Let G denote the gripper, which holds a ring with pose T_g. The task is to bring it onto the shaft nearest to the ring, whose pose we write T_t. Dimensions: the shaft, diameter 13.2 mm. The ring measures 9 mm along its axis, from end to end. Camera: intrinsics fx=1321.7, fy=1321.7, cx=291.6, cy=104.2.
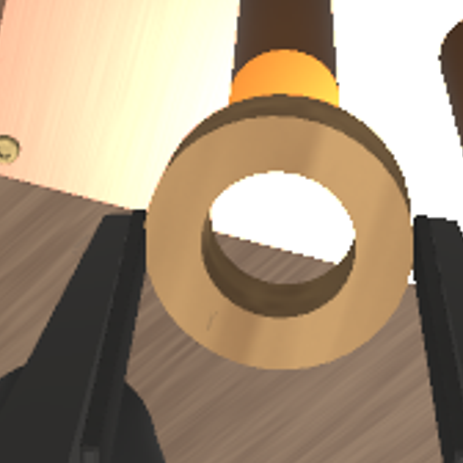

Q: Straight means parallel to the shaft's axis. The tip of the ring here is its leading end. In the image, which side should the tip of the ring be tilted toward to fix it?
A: Left
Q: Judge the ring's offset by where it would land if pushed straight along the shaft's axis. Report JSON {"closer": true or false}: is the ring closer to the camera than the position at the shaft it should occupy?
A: {"closer": false}
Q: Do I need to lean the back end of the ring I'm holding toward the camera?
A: No.
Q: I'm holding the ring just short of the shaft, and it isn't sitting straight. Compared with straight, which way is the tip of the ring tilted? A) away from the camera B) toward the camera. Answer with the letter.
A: A
